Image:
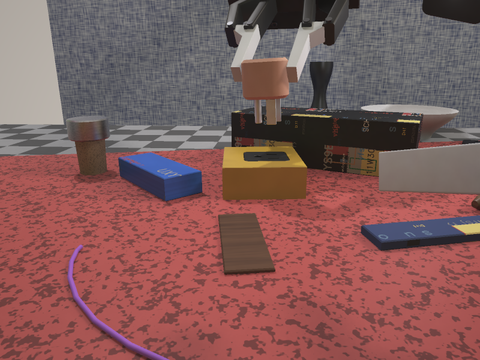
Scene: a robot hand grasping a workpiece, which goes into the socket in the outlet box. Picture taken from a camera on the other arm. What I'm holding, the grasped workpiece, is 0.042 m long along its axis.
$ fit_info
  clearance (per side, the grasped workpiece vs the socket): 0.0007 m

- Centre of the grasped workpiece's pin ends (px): (266, 123)
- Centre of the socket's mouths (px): (265, 156)
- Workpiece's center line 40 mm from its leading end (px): (264, 61)
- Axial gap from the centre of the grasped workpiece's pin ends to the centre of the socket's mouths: 0.027 m
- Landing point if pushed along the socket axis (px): (266, 162)
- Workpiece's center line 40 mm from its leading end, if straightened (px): (267, 61)
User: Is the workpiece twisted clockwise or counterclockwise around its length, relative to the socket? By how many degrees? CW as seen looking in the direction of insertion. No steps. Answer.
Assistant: Clockwise, 20.8°
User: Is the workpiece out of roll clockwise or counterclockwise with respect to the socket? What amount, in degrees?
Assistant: Clockwise, 20.8°
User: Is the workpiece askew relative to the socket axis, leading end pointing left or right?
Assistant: Right
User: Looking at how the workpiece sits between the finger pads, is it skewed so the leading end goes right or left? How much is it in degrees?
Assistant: Right, 2.9°
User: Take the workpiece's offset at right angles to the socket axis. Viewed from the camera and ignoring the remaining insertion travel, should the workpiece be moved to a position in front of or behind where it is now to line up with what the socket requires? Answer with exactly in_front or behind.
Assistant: behind
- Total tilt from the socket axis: 3.1°
